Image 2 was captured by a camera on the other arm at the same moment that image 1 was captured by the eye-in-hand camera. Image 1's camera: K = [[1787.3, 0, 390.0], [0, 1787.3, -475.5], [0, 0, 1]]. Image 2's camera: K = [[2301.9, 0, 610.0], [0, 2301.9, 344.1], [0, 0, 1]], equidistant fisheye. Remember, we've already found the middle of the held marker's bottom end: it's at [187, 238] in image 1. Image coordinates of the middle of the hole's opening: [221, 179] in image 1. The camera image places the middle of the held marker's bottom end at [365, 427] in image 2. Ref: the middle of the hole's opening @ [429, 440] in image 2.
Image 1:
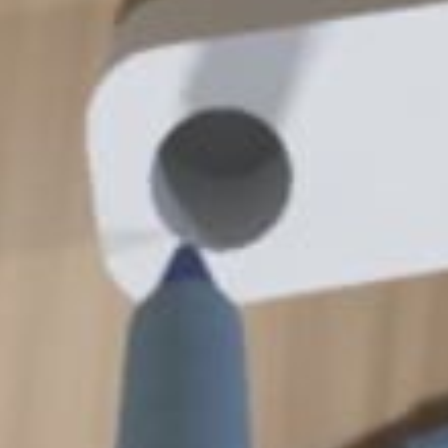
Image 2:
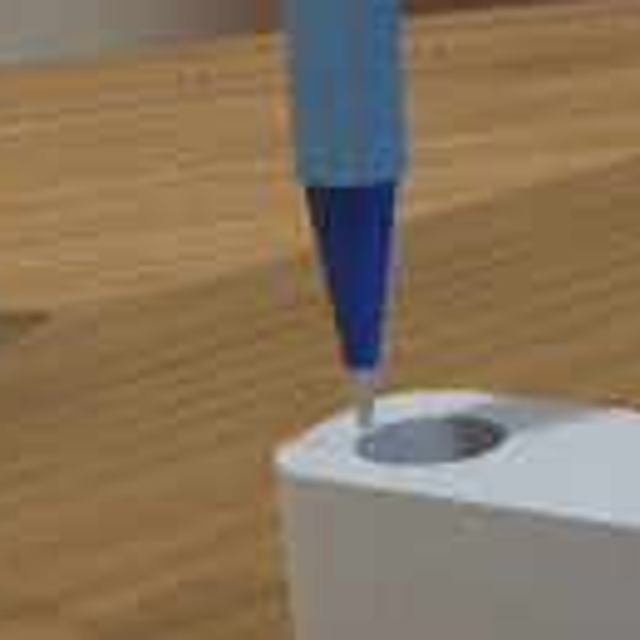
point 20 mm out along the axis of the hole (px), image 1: [216, 233]
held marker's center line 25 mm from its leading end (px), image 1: [185, 315]
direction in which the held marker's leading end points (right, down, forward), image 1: [-0.11, 0.04, 0.99]
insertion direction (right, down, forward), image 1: [-0.07, 0.03, 1.00]
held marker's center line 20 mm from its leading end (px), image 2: [355, 269]
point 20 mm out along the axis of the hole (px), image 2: [416, 283]
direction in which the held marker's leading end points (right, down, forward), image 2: [0.03, 0.95, 0.31]
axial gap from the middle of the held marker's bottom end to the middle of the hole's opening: 3 mm
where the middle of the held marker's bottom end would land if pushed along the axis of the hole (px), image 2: [367, 450]
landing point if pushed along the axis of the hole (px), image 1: [188, 230]

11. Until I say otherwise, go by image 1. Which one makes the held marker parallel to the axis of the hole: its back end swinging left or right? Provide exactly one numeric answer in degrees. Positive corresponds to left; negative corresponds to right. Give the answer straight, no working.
2

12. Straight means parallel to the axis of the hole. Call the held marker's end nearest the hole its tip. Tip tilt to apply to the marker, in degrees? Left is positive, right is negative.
-2°

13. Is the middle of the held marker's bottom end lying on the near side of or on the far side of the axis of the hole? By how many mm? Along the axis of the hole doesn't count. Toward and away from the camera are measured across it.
7 mm to the far side

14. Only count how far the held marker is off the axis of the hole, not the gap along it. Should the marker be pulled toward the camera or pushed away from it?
pulled

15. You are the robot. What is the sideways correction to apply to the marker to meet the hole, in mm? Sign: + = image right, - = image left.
+4 mm
